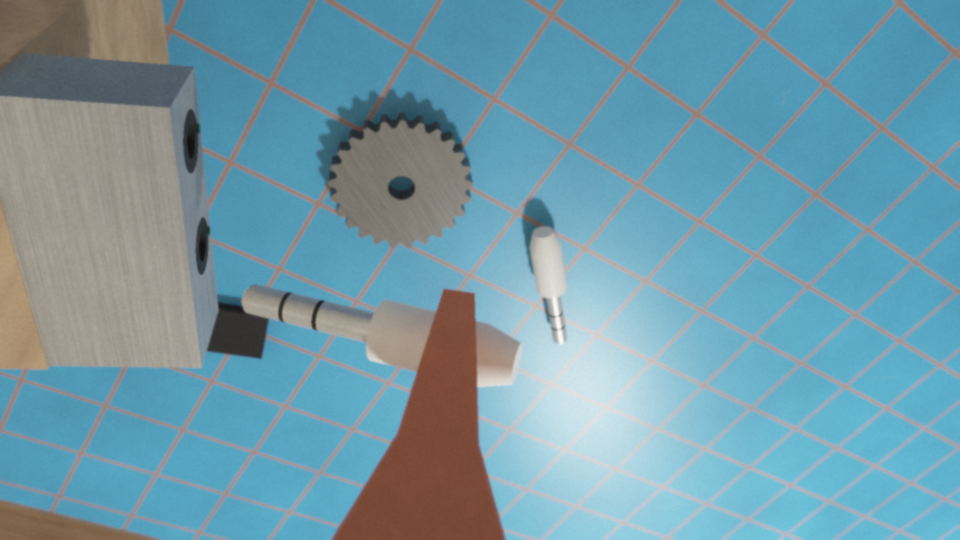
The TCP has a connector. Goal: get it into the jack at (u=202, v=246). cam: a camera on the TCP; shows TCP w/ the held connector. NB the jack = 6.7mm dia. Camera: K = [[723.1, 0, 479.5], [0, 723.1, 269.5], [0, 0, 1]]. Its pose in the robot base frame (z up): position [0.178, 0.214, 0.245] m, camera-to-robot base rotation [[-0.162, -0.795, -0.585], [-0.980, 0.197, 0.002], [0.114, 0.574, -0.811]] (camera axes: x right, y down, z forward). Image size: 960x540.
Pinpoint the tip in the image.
(247, 297)
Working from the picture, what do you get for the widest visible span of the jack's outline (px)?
31 px
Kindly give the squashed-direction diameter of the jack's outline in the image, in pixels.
7 px
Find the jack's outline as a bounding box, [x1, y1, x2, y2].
[198, 230, 205, 261]
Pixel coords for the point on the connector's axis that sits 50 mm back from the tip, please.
(473, 353)
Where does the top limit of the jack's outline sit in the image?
(202, 230)
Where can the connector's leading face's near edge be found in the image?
(242, 296)
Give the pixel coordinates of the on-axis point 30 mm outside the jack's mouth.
(344, 251)
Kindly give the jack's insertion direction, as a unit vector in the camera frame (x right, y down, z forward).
[-0.99, -0.04, -0.16]
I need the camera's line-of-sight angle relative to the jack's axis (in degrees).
78°
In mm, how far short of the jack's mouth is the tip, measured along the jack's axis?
10.4 mm
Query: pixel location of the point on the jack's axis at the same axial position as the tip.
(252, 248)
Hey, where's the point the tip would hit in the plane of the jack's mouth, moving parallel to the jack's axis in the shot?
(196, 296)
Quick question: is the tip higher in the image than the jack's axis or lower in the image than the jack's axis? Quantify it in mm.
lower, 10.6 mm
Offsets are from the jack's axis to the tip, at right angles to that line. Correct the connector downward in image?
No
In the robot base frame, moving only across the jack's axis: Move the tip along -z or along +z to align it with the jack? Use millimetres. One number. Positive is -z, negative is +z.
9.4
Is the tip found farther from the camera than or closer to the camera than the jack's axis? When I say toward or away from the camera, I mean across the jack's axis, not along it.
closer
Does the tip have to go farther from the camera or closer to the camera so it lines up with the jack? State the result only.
farther
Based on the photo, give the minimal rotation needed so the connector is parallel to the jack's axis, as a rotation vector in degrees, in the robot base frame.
[22, -7, -4]
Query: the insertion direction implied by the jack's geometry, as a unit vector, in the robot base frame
[0.29, 0.96, 0.00]
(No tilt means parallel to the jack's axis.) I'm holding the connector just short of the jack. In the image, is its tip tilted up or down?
Up
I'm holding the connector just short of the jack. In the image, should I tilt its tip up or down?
Down
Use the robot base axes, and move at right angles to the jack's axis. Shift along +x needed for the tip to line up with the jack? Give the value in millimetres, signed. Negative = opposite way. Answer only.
6.1
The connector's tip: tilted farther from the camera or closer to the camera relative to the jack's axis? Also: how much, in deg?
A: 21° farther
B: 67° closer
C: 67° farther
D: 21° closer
A
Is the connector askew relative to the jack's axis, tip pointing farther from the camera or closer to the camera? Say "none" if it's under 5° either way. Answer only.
farther
